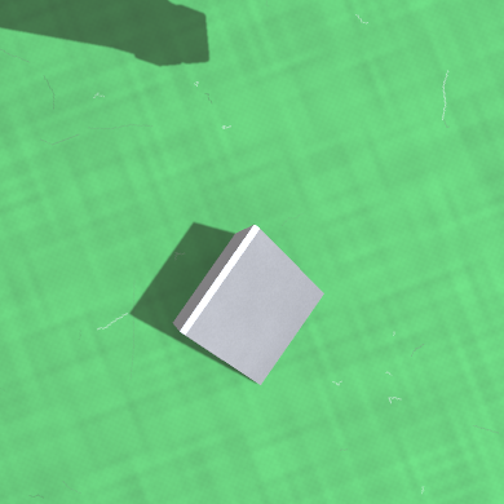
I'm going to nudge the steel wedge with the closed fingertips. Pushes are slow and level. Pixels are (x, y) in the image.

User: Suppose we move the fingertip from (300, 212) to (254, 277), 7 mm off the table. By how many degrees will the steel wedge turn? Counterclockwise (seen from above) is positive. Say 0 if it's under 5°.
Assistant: 0
